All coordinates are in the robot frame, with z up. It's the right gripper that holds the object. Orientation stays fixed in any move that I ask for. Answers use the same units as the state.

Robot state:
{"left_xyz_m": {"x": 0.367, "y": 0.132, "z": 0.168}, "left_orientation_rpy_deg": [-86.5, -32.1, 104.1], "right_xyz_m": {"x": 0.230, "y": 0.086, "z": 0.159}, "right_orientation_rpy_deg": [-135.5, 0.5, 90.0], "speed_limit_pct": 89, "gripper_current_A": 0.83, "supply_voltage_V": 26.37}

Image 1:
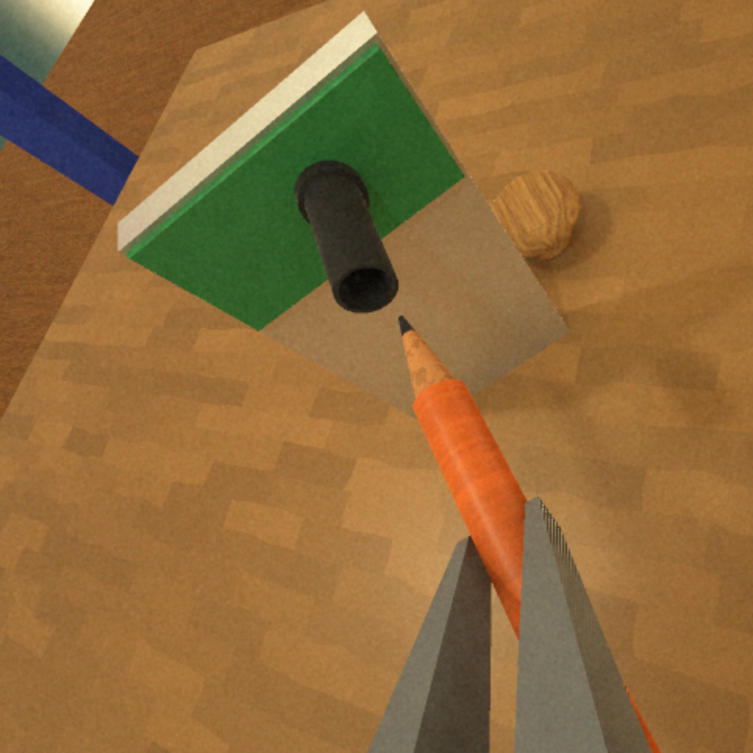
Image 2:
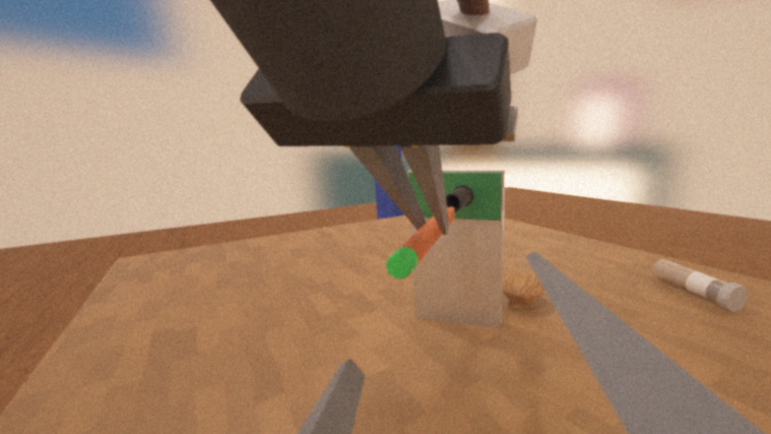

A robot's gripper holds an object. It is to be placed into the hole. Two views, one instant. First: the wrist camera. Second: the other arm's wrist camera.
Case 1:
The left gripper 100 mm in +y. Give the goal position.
{"x": 0.367, "y": 0.232, "z": 0.168}
